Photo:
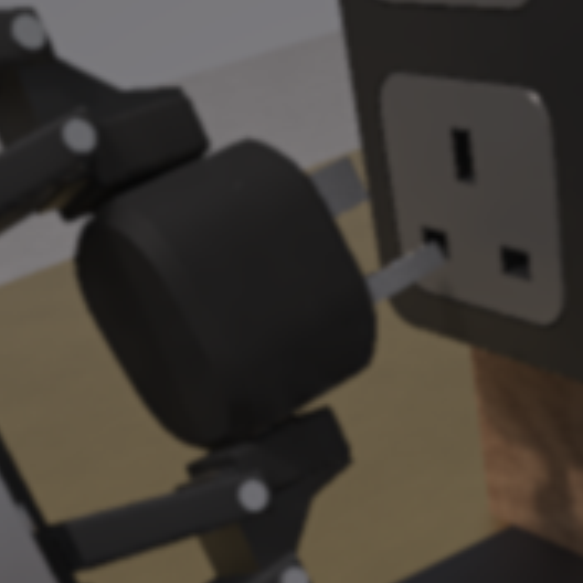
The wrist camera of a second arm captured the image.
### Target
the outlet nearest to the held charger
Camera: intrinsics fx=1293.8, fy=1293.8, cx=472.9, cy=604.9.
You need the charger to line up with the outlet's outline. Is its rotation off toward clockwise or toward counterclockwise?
It's off toward counterclockwise.
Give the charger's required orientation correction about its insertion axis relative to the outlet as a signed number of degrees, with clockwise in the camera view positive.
24°
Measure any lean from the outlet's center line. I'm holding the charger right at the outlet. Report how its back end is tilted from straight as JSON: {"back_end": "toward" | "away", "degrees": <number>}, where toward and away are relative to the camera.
{"back_end": "away", "degrees": 2}
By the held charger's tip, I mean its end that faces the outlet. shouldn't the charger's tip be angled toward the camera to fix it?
no
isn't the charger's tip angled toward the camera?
yes
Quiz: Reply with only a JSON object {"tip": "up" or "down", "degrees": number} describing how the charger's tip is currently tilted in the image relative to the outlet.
{"tip": "up", "degrees": 7}
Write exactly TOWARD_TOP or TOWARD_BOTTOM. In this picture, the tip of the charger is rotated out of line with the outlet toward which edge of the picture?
TOWARD_TOP
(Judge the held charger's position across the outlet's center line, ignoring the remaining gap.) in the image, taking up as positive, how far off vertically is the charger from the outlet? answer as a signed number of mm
+2.0 mm
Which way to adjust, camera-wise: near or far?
Near.
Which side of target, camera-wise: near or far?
Far.
